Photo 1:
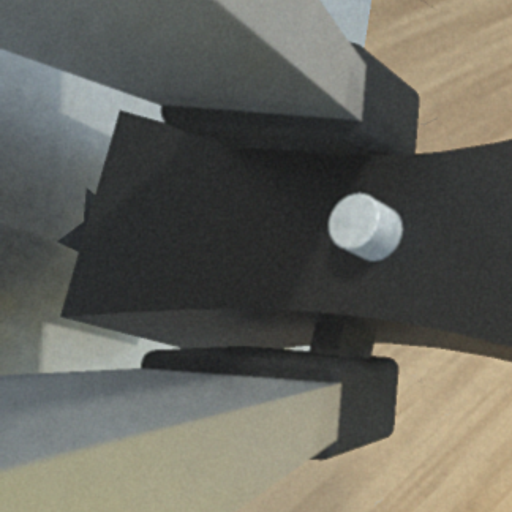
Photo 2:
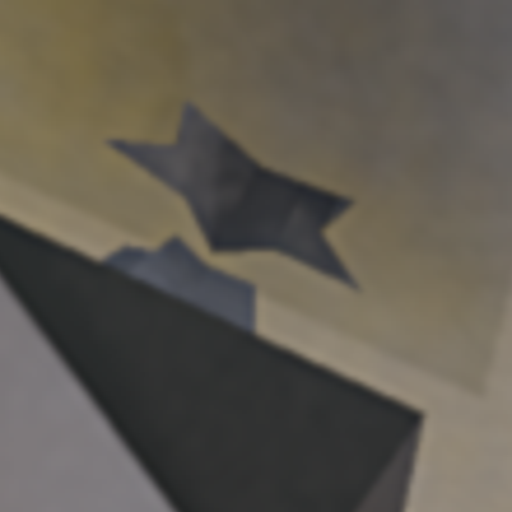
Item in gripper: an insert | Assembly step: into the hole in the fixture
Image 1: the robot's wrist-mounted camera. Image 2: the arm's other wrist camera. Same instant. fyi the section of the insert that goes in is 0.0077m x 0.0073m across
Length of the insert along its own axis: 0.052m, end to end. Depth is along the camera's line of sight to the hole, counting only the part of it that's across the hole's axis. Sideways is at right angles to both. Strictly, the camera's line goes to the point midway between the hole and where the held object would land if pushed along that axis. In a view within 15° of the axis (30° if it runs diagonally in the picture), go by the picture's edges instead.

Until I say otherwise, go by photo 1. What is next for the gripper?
Twist the insert 6° anticlockwise, as seen from its tail end. Then push it straight in.

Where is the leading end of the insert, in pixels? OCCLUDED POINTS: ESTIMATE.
(134, 241)

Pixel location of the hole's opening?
(107, 236)

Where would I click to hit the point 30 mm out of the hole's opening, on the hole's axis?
(370, 252)

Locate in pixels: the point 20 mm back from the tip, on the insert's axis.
(306, 251)

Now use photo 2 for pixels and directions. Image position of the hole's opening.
(243, 199)

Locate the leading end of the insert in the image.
(197, 277)

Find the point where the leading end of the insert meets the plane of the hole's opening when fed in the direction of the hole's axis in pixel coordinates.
(237, 198)

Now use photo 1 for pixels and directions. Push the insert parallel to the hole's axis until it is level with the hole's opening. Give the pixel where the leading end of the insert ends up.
(107, 239)
